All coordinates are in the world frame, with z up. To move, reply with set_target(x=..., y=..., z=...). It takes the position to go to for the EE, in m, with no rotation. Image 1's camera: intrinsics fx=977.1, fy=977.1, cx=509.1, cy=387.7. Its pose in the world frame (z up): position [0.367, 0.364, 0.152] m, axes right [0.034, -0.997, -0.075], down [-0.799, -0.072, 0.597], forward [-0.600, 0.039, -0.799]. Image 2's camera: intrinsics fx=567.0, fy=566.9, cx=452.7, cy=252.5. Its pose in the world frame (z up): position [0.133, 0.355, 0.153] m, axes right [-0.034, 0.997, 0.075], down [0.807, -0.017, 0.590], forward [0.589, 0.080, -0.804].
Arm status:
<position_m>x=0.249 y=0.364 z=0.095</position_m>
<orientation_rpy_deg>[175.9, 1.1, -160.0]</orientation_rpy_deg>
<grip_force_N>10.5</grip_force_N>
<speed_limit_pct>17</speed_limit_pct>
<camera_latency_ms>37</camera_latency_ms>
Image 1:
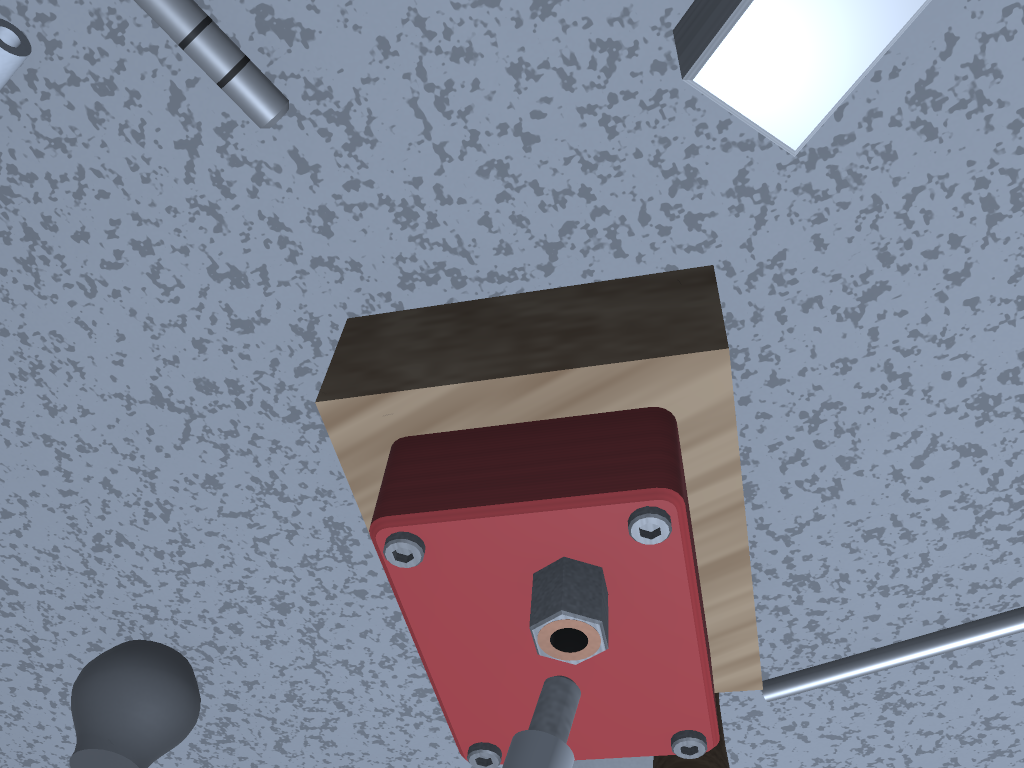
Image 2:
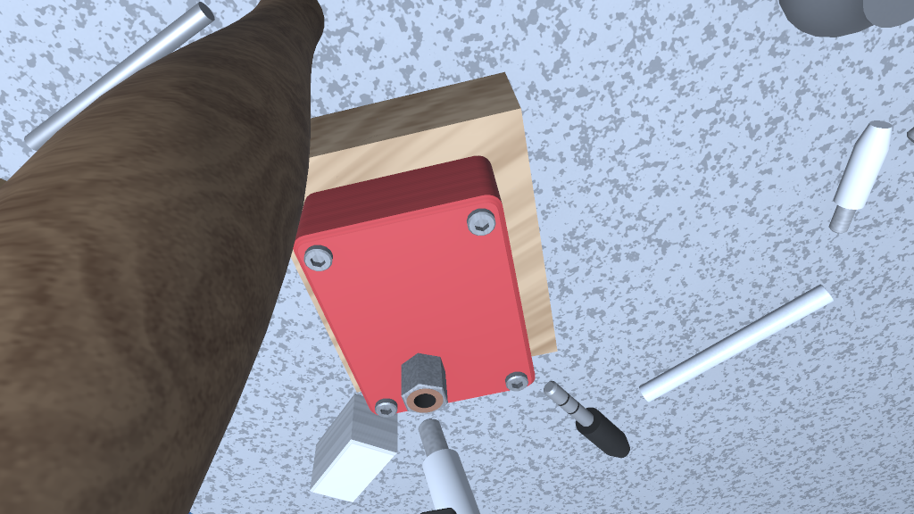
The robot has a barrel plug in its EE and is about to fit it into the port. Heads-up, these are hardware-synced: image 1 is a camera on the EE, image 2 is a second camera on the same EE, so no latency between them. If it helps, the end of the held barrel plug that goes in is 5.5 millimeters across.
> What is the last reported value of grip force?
10.5 N
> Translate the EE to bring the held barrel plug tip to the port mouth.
set_target(x=0.249, y=0.363, z=0.087)
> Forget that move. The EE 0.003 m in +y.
set_target(x=0.249, y=0.367, z=0.095)
